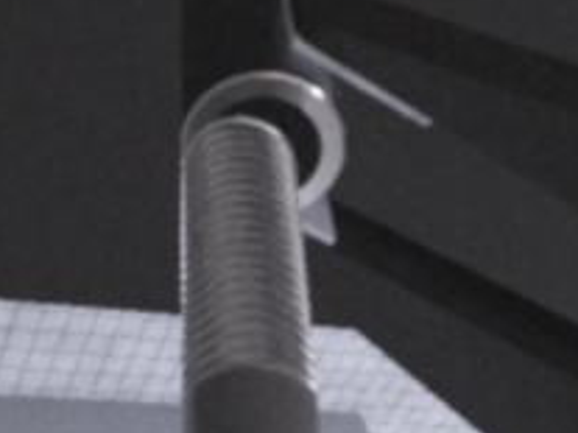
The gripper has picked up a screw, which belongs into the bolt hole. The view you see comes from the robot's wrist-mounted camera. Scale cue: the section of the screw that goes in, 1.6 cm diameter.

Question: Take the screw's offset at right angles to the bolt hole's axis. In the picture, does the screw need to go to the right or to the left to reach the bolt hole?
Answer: It needs to go to the right.
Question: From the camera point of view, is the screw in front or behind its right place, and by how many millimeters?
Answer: Behind, 2.0 mm
